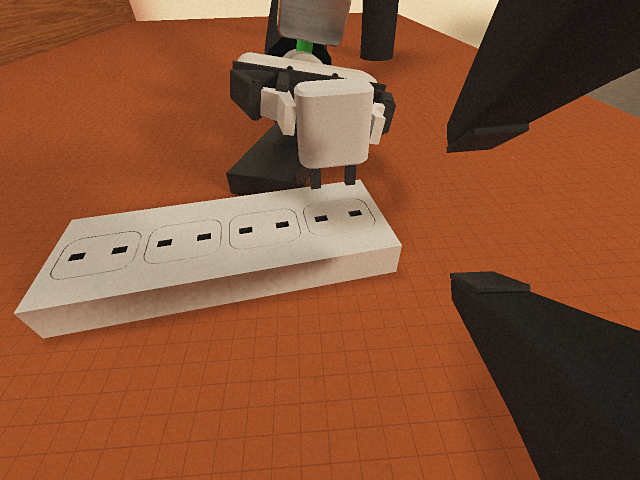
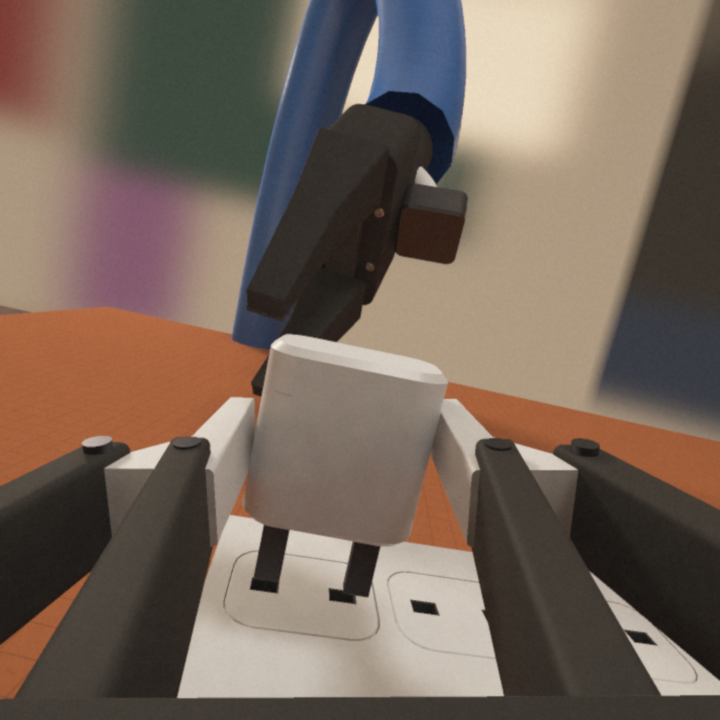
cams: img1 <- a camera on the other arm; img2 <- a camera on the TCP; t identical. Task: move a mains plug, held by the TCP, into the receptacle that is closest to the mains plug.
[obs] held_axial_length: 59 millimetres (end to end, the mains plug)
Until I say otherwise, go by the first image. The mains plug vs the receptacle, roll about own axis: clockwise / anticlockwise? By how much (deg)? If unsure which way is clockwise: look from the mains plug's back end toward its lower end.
3 degrees clockwise
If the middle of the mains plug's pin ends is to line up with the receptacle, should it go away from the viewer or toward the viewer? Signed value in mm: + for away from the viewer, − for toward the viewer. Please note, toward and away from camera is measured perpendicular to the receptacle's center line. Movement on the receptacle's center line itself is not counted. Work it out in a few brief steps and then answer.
The first image: lower end at [332, 185], receptacle at [338, 215]
The second image: lower end at [311, 584], receptacle at [304, 590]
Let g be the gap along the axis, d the offset away from the first image's camera, and s the offset to the right in the first image
s ≈ -3.8 mm
In the first image it looks 18.9 mm out along the axis: 0.8 g + 0.6 d + 0.01 s = 18.9
In the second image it looks 1.8 mm out along the axis: 0.82 g - 0.57 d + 0.09 s = 1.8
Solving: g = 12.7 mm, d = 14.6 mm
Final answer: -14.6
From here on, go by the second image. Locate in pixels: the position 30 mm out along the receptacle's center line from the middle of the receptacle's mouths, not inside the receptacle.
[325, 491]
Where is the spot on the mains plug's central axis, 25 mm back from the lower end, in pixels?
[331, 490]
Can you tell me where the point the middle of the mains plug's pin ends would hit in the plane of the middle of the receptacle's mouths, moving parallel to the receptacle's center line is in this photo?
[301, 629]
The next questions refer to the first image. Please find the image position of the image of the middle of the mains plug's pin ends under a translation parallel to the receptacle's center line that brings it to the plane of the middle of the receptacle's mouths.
[332, 202]
